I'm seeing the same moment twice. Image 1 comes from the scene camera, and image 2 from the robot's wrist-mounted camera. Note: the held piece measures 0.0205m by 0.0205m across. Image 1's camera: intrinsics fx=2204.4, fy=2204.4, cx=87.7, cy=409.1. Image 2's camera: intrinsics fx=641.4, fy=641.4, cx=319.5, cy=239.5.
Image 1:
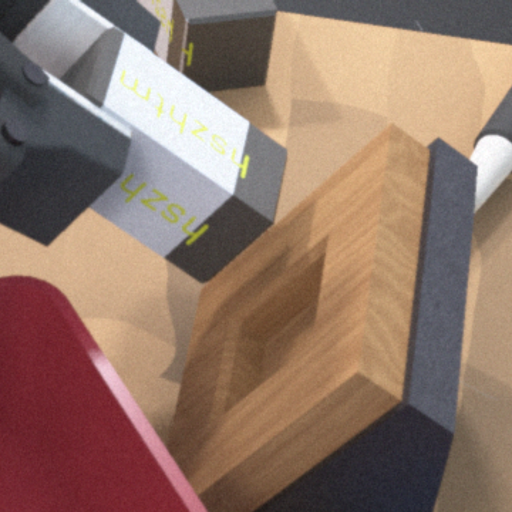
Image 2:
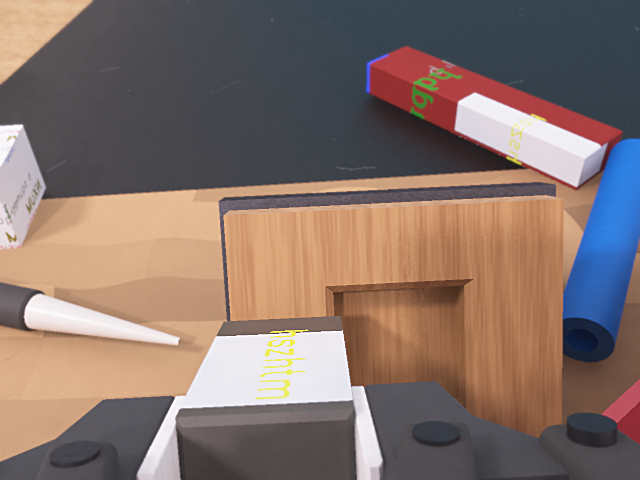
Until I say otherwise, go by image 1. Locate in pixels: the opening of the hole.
[268, 330]
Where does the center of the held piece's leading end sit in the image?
[248, 219]
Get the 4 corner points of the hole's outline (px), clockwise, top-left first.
[234, 318], [322, 244], [306, 342], [215, 416]
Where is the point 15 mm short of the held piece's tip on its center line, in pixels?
[183, 174]
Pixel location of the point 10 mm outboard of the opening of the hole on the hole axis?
[224, 300]
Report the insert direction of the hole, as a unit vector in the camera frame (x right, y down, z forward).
[0.80, 0.51, 0.32]
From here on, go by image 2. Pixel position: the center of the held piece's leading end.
[285, 372]
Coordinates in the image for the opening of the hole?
[401, 354]
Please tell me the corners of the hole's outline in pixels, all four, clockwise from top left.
[333, 294], [466, 287], [467, 413], [339, 420]
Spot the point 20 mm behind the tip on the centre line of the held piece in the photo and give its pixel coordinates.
[279, 420]
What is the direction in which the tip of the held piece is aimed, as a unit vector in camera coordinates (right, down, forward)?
[-0.01, -0.15, 0.99]
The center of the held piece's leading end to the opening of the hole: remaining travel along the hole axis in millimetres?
9 mm
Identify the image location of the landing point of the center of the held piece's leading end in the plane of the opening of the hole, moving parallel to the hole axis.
[287, 356]
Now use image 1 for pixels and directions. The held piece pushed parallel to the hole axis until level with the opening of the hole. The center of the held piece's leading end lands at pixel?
[286, 245]
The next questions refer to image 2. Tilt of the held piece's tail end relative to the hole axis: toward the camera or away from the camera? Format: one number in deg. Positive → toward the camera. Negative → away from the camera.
0
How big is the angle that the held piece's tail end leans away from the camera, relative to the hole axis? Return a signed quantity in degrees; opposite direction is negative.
0
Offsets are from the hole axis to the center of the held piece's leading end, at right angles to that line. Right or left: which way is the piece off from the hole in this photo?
It's off to the left.
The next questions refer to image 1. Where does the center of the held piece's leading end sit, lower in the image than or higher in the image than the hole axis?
Higher
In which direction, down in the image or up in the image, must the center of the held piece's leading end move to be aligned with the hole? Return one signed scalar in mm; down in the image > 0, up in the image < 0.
14
